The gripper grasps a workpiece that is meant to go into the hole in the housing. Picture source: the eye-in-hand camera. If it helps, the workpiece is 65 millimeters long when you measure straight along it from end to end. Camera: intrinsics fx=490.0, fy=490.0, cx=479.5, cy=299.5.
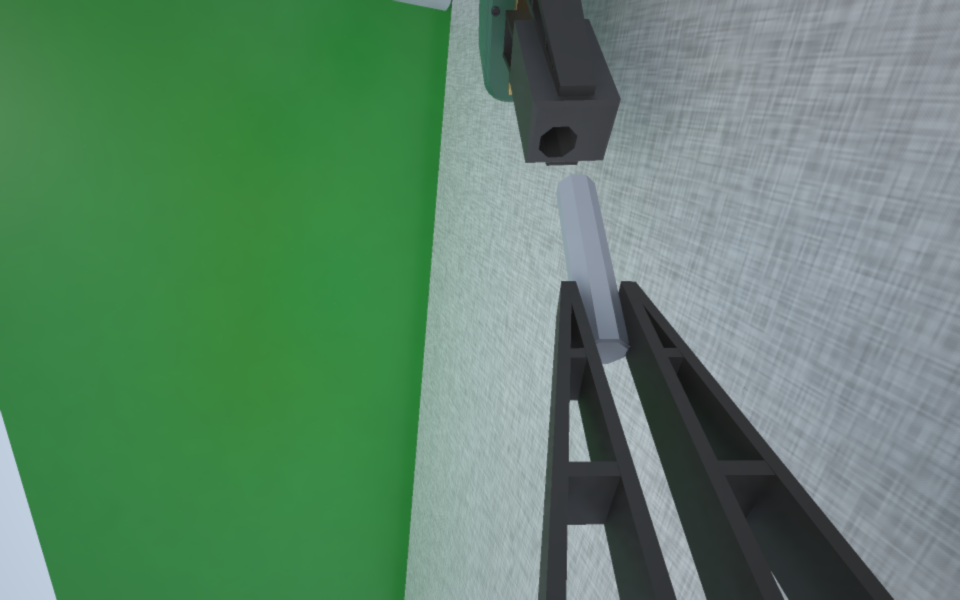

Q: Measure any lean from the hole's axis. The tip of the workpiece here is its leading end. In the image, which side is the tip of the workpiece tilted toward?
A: Right
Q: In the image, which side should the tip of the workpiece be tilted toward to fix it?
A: Left
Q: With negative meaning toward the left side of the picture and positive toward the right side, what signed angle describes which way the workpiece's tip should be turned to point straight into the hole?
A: -3°
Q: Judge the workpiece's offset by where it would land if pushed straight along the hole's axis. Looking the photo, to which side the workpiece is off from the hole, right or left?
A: Right
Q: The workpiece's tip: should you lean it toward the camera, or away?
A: toward
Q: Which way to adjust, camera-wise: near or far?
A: Far.
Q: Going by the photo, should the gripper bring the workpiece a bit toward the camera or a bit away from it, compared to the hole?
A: A bit away from the camera, 4.7 mm.
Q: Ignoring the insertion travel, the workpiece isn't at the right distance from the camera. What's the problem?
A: It's too close to the camera.
